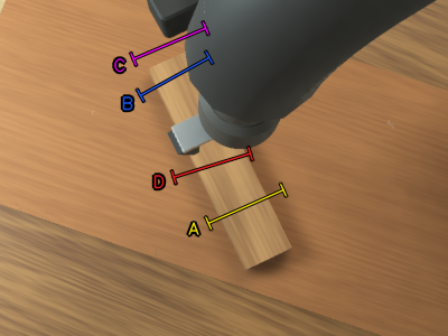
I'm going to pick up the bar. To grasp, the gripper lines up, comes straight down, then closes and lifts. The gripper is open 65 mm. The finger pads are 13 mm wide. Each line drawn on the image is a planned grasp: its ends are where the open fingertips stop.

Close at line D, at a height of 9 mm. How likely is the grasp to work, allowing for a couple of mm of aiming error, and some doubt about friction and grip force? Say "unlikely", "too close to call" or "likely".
likely
